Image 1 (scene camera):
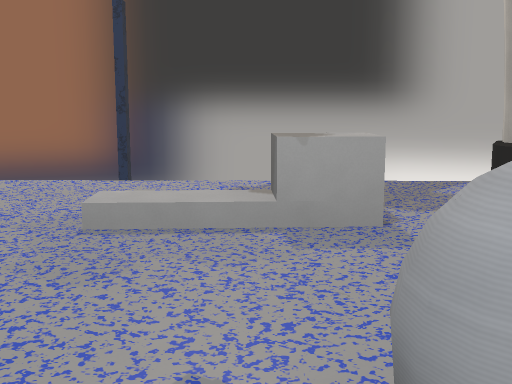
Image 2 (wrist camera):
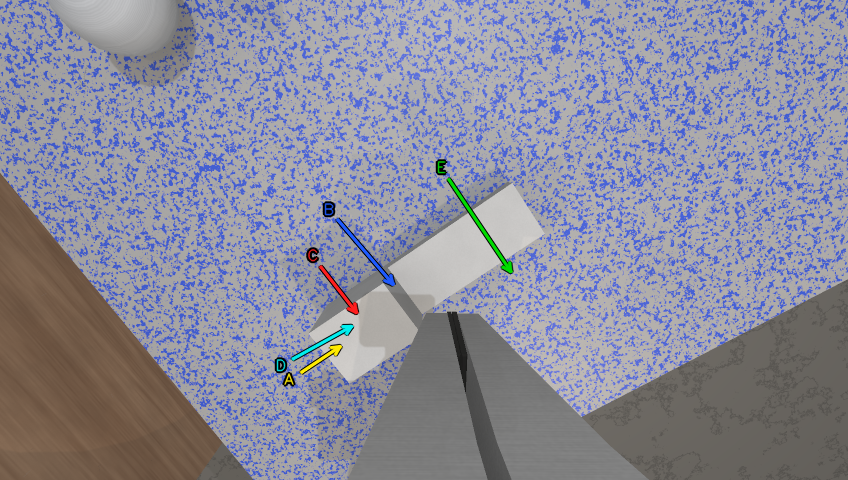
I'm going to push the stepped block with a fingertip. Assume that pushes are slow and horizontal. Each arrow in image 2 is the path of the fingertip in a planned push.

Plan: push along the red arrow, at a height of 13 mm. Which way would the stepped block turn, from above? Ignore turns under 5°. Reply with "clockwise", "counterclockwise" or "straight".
counterclockwise

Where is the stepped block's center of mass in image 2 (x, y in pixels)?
(403, 294)
